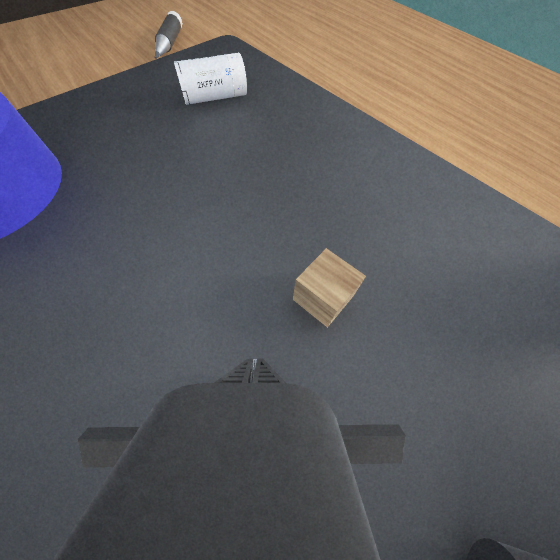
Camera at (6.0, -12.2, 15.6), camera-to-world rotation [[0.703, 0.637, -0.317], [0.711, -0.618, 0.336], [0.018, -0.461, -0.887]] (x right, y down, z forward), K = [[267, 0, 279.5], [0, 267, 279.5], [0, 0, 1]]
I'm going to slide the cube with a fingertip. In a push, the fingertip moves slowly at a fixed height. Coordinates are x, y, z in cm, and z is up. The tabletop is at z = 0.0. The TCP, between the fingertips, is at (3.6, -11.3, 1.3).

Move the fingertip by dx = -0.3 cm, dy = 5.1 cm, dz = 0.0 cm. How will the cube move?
It slides along with almost no turn.

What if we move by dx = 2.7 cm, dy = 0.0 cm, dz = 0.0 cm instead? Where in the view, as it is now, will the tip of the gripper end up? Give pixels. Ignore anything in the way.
(292, 408)

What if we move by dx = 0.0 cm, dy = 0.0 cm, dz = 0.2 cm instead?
(255, 367)
